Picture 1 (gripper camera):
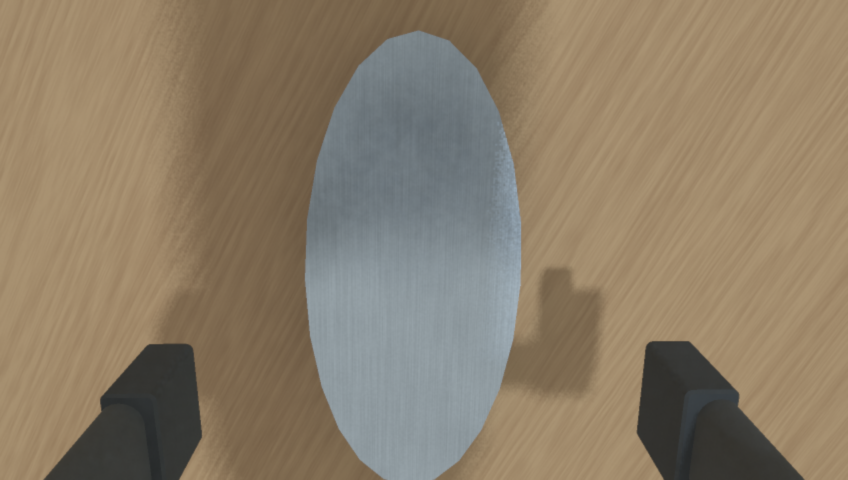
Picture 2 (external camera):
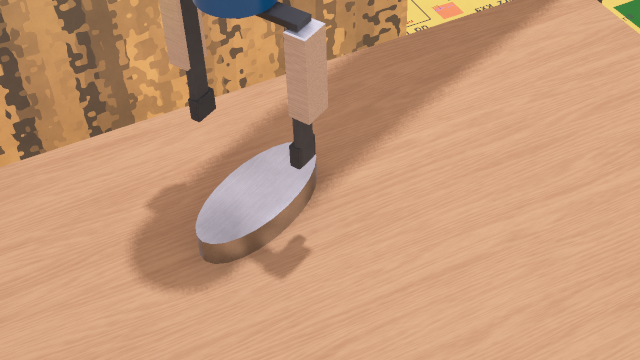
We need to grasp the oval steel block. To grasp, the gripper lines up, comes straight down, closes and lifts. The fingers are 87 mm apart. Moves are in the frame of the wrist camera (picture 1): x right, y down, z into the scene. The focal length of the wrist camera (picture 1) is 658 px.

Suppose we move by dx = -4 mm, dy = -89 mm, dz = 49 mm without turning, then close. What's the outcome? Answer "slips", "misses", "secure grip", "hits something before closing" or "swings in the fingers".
slips
